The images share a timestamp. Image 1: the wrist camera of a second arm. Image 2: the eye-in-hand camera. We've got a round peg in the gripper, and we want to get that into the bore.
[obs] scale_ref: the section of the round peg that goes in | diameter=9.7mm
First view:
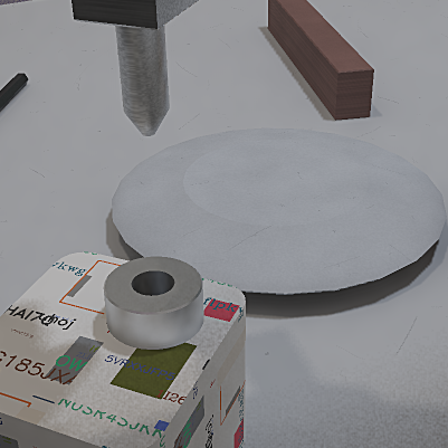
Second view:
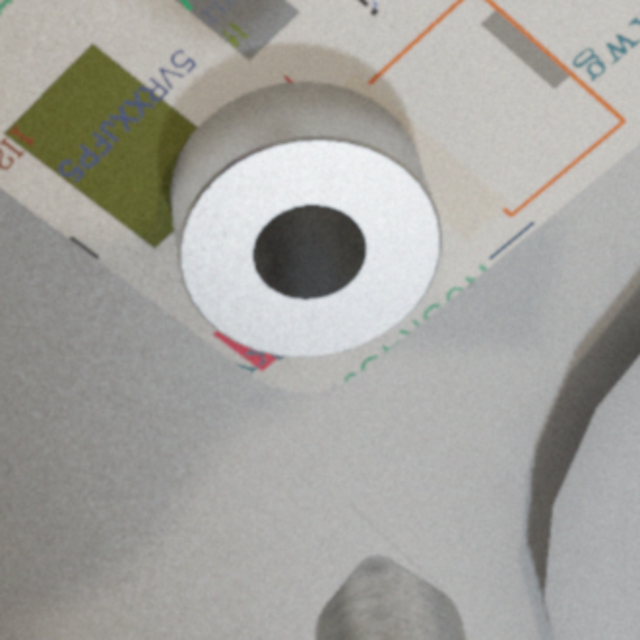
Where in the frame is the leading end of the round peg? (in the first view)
(148, 133)
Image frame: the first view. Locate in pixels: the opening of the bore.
(153, 282)
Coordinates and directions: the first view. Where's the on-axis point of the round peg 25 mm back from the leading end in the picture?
(139, 19)
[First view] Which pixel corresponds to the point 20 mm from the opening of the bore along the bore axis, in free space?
(148, 209)
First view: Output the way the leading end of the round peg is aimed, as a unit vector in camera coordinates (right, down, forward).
[0.08, 0.84, 0.54]
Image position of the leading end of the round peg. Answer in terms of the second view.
(377, 571)
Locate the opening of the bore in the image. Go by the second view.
(309, 252)
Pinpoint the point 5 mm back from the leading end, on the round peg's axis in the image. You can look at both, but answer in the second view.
(386, 622)
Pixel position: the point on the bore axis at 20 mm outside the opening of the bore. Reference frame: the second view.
(340, 391)
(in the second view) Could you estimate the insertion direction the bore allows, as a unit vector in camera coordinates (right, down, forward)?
[0.03, -0.48, 0.88]
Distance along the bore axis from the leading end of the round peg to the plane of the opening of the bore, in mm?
38.6 mm
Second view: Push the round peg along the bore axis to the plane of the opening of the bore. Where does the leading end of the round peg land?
(308, 263)
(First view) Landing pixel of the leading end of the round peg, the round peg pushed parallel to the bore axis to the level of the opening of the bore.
(157, 281)
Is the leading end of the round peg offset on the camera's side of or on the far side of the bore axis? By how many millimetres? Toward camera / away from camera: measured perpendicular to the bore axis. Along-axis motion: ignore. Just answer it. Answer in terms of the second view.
far side, 1.1 mm
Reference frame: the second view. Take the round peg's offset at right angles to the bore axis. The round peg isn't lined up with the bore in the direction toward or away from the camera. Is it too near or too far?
Too far
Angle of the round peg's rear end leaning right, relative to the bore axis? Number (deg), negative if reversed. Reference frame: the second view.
-1
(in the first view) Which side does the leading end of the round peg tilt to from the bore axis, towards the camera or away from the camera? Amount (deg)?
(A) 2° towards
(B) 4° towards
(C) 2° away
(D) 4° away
C
